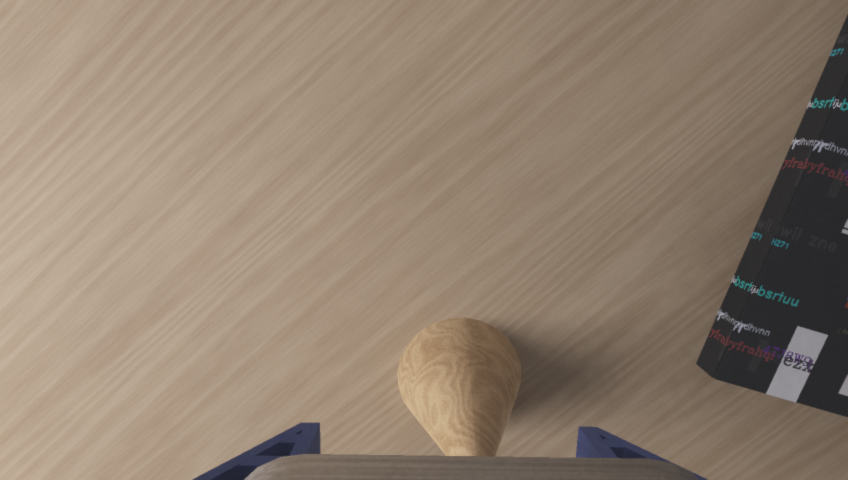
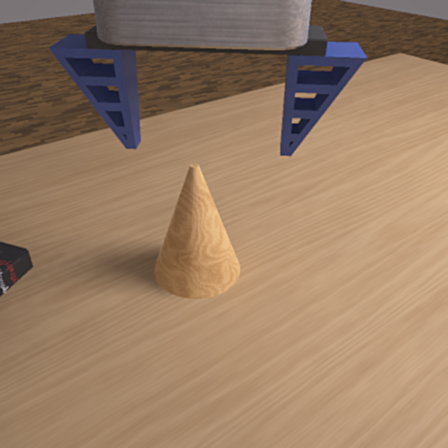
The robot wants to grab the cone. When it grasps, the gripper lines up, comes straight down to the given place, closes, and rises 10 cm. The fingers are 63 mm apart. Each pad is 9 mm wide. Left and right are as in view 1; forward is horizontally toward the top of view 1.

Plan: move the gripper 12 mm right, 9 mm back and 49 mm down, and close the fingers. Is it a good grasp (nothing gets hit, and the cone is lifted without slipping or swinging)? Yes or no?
No
